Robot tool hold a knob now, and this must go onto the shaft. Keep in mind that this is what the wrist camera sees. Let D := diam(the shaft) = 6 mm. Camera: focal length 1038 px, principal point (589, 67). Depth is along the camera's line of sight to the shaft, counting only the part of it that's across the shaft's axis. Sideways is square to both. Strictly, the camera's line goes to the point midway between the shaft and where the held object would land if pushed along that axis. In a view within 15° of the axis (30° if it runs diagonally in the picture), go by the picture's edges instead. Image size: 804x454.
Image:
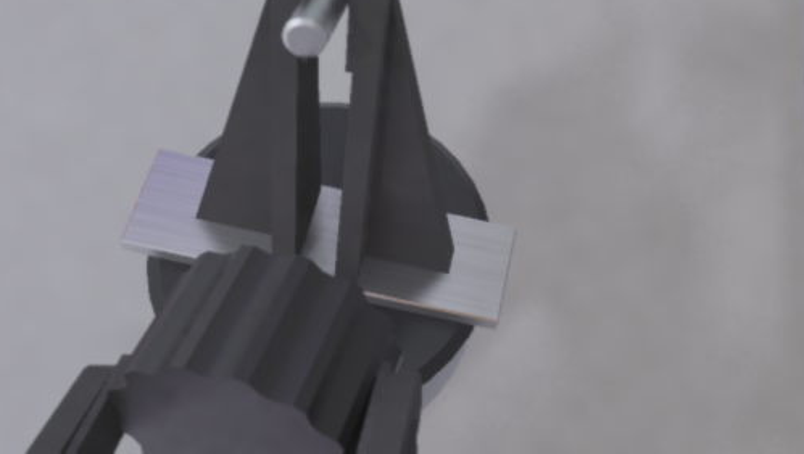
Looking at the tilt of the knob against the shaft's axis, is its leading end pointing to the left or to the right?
Right
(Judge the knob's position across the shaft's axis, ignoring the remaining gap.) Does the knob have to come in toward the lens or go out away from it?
in
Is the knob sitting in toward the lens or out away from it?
out
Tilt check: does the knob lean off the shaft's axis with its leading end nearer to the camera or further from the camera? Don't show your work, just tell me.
Nearer
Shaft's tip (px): (303, 40)
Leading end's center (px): (291, 322)
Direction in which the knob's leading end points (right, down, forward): [0.20, -0.63, 0.75]
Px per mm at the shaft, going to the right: 7.6
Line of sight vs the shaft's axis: 30.0°
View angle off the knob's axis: 60.0°
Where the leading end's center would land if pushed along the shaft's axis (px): (300, 300)
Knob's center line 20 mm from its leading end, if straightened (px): (251, 424)
